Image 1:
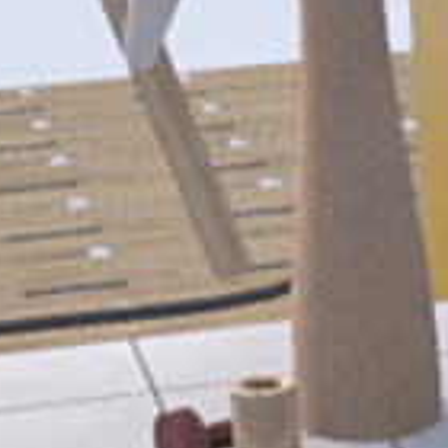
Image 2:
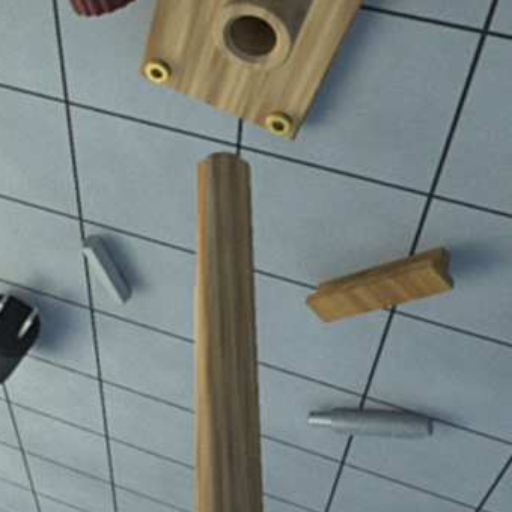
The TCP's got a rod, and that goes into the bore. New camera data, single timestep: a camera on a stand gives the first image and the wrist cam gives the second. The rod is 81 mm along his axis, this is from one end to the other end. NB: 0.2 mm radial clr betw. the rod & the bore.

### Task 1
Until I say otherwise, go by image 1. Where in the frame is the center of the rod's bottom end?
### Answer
[233, 272]
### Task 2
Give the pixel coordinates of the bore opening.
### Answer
[262, 383]
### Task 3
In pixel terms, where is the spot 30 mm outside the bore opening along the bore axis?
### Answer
[251, 258]
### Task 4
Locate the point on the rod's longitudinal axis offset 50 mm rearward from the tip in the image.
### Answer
[160, 91]
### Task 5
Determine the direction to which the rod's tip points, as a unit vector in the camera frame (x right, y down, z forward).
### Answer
[0.22, 0.65, 0.73]
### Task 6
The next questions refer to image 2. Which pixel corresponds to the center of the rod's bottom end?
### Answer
[222, 159]
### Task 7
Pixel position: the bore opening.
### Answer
[251, 38]
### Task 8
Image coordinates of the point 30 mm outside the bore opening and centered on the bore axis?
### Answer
[200, 140]
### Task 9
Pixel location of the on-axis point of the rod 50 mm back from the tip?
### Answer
[228, 485]
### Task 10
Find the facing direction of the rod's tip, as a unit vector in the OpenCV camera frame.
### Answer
[0.00, -0.85, 0.52]
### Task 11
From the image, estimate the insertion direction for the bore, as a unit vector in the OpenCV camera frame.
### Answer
[0.33, -0.63, 0.71]
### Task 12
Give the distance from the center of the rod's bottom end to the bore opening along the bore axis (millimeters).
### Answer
28.3 mm
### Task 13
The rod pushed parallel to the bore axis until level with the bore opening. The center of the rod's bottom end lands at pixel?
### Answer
[267, 62]
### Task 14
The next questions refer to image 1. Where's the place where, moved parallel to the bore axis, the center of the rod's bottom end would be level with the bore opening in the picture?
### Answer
[244, 390]
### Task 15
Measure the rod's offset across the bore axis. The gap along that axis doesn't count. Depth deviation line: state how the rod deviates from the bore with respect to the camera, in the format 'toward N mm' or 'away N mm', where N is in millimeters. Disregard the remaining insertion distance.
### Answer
toward 4.2 mm
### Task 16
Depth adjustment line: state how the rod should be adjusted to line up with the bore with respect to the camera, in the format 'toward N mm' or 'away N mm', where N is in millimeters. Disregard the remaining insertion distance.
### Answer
away 4.2 mm
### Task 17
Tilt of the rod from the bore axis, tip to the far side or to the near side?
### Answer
Far side
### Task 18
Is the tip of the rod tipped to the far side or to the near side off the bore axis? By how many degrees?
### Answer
Far side, 21.6°
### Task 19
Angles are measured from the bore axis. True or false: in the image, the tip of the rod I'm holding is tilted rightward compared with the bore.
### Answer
True
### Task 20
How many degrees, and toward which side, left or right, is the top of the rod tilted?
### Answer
13.5 degrees, left
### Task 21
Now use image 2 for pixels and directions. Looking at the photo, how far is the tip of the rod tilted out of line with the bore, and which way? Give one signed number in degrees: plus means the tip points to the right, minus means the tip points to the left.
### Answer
-22.7°
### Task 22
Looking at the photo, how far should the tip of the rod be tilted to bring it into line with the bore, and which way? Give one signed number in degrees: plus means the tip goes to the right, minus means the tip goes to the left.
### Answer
22.7°
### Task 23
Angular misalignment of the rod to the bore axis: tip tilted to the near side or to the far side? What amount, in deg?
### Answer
Near side, 11.5°
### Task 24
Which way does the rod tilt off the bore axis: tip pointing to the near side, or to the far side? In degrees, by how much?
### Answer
Near side, 11.5°
